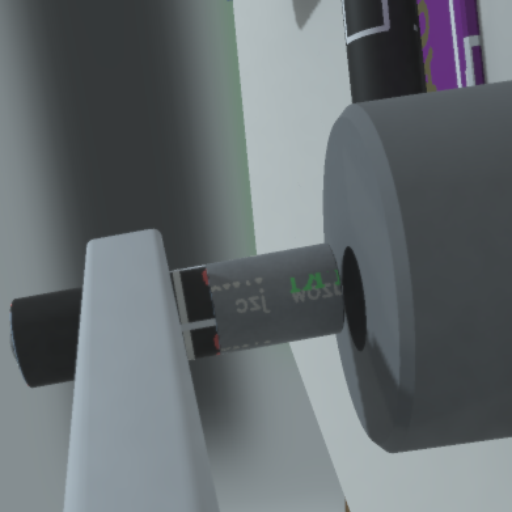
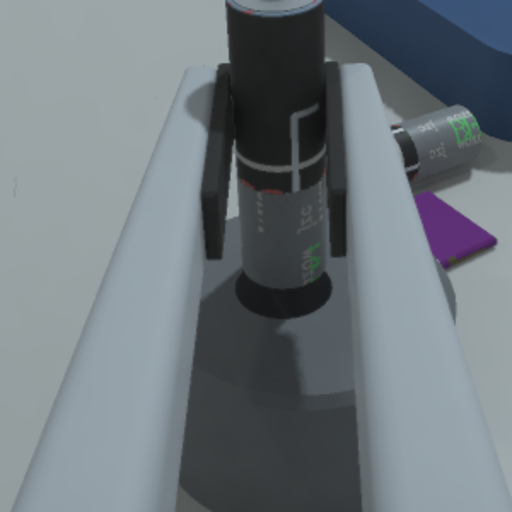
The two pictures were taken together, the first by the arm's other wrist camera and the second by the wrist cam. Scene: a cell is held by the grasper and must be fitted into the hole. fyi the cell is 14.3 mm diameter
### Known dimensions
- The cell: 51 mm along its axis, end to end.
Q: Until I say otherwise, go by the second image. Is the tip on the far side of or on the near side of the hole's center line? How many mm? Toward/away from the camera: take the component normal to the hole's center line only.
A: Far side, 3.6 mm
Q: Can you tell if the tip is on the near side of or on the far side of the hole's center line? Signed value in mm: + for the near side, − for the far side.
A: -3.6
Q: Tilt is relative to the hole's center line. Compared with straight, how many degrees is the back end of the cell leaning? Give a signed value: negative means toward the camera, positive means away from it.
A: -2°
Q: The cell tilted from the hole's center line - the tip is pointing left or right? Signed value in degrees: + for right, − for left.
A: 1
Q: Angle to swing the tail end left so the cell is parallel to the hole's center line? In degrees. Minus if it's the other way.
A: -1
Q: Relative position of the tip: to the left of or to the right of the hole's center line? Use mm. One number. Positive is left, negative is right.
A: -0.2
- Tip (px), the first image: (334, 287)
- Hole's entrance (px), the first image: (353, 299)
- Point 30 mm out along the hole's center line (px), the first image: (160, 326)
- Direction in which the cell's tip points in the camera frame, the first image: [0.98, -0.17, -0.02]
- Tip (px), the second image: (284, 262)
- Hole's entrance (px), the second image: (283, 286)
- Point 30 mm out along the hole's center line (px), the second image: (283, 132)
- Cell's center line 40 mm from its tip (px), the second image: (277, 53)
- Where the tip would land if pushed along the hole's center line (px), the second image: (284, 273)
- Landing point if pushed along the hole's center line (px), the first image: (348, 285)
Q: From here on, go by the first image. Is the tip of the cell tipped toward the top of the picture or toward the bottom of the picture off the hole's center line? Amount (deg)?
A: Up, 2°
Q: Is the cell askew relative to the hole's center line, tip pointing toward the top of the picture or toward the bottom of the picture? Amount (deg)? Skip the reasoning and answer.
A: Up, 2°
